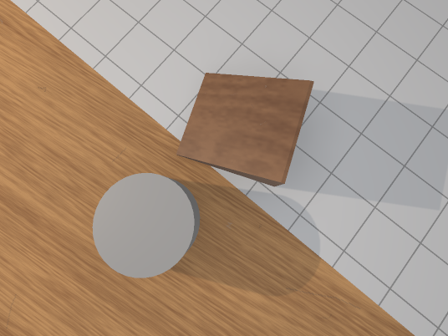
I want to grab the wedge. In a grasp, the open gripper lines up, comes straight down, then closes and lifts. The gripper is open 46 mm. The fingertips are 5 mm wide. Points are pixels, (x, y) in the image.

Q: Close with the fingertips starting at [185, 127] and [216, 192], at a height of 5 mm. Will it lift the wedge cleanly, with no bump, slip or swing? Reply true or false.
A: false
